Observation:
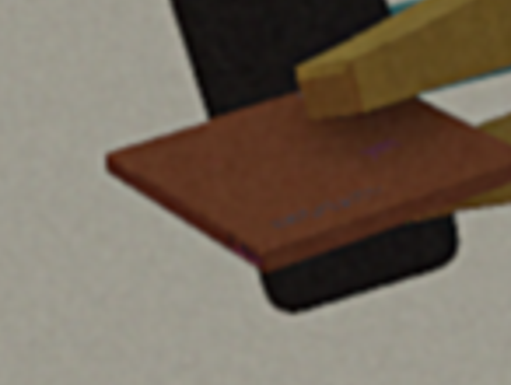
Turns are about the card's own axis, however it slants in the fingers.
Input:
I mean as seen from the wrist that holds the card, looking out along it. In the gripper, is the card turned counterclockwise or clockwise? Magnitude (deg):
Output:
Counterclockwise, 25.5°
